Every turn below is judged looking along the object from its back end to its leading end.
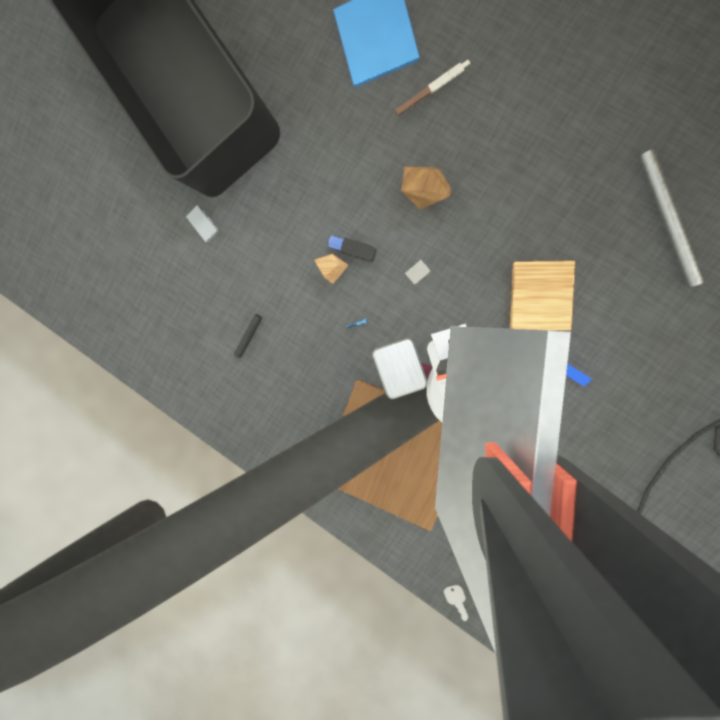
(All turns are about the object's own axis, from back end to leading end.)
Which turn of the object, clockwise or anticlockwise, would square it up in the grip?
Anticlockwise
